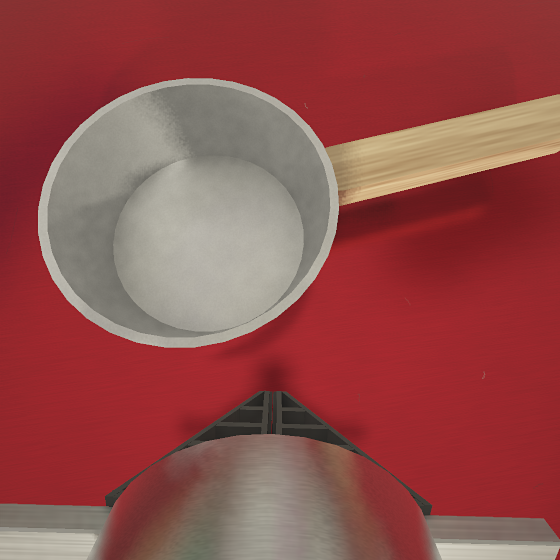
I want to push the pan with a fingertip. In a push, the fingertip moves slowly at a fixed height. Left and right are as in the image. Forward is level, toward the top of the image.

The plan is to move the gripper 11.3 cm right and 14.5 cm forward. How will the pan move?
It slides, and turns counterclockwise by about 15° (seen from above).

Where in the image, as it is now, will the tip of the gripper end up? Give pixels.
(509, 81)

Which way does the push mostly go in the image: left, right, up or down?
up

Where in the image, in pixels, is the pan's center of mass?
(226, 220)
